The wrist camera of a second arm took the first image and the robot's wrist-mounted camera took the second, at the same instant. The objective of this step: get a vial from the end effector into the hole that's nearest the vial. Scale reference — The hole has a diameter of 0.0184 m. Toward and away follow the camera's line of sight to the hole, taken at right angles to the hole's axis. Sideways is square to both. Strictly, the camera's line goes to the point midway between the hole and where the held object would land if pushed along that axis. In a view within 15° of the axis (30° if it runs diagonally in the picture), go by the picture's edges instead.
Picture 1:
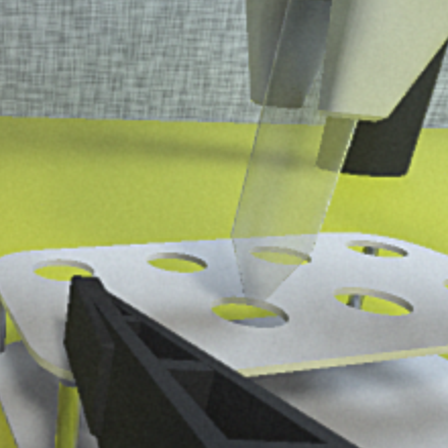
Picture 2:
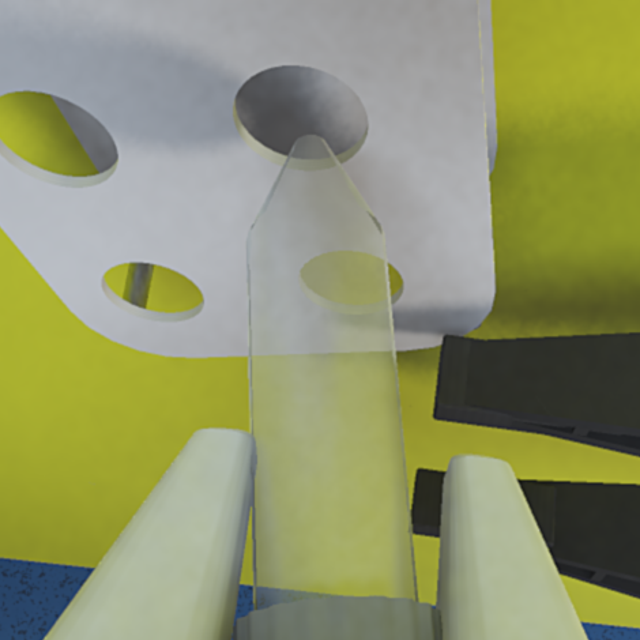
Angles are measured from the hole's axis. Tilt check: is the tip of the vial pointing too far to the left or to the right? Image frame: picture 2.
left
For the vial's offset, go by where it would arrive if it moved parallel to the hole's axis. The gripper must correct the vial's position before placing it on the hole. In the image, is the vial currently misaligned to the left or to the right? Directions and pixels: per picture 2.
To the right
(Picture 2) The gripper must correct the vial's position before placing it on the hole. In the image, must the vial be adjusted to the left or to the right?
To the left
